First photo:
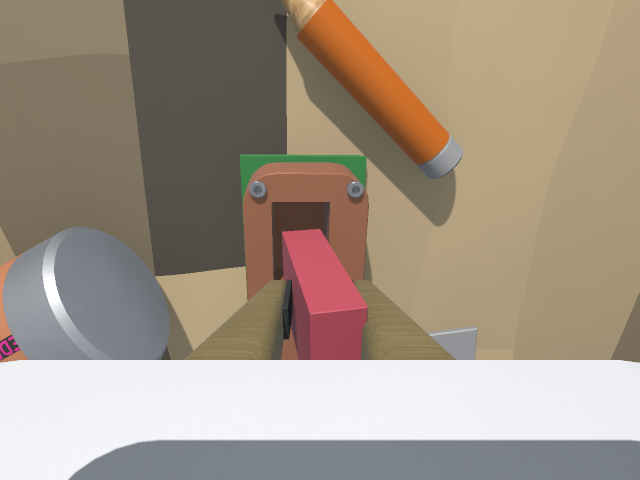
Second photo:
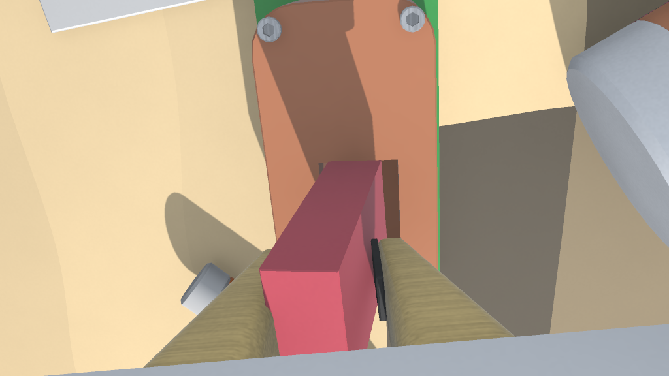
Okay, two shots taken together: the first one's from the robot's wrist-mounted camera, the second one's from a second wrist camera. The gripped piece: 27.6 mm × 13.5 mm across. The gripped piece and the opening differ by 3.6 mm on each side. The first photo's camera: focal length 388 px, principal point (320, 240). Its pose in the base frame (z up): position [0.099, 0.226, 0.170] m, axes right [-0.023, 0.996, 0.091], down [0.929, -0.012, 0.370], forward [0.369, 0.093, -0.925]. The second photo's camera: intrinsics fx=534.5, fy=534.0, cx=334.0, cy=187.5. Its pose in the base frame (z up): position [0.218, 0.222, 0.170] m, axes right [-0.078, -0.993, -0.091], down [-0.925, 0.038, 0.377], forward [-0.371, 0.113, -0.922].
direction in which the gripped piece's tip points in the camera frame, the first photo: [-0.21, -0.36, 0.91]
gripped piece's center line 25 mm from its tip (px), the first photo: (315, 300)
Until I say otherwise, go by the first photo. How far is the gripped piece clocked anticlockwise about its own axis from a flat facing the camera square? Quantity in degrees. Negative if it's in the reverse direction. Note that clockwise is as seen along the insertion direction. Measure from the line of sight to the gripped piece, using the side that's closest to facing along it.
-18
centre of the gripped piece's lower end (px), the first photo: (301, 265)
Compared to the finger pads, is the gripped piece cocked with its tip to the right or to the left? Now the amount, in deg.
left, 12°
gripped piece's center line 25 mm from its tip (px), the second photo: (340, 258)
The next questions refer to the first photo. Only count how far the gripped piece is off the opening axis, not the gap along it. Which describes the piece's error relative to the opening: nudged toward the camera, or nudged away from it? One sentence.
It's nudged away from the camera.
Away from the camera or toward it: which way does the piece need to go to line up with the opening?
toward
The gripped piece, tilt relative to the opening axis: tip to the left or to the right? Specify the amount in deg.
left, 7°
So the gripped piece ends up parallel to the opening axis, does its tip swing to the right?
yes
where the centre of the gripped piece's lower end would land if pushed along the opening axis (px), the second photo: (360, 203)
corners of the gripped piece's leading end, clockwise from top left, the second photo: (328, 161), (381, 159), (388, 257), (339, 256)
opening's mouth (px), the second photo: (361, 221)
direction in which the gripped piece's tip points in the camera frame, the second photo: [0.21, -0.38, 0.90]
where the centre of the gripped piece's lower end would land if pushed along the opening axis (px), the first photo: (301, 260)
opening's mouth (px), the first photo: (300, 247)
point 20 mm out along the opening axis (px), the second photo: (358, 258)
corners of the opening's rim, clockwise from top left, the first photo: (271, 201), (330, 201), (327, 288), (273, 289)
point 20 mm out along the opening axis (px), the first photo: (303, 271)
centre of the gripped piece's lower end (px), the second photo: (359, 210)
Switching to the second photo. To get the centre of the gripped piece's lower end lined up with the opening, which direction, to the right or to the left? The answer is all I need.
right
